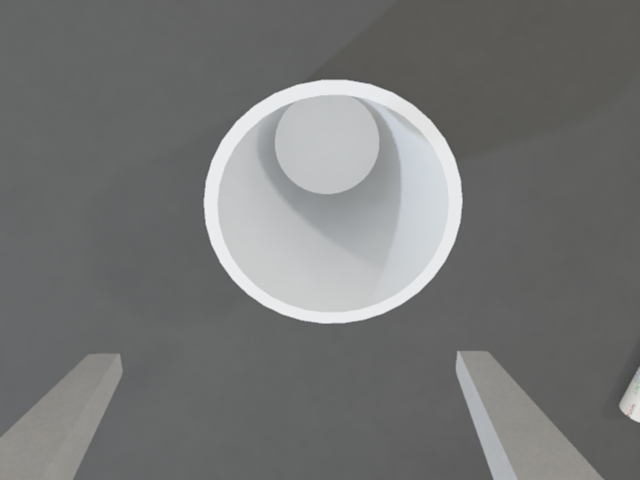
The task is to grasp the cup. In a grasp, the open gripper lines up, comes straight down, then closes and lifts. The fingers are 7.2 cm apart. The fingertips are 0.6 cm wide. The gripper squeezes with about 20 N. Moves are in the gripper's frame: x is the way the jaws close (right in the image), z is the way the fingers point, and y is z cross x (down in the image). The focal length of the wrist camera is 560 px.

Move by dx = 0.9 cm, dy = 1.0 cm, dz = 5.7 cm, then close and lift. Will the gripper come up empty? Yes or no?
Yes
